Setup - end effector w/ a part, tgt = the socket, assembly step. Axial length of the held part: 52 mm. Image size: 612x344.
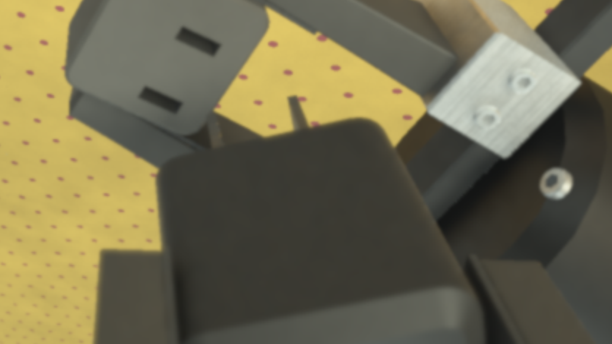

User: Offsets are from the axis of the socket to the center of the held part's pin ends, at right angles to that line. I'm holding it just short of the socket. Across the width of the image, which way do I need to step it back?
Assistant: To the left.
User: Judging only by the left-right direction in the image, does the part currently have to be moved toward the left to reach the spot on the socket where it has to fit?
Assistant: Yes
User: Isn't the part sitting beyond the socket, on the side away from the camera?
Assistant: Yes
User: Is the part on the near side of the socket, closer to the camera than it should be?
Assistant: No
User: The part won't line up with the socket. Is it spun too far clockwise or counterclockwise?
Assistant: It's spun 48° too far clockwise.
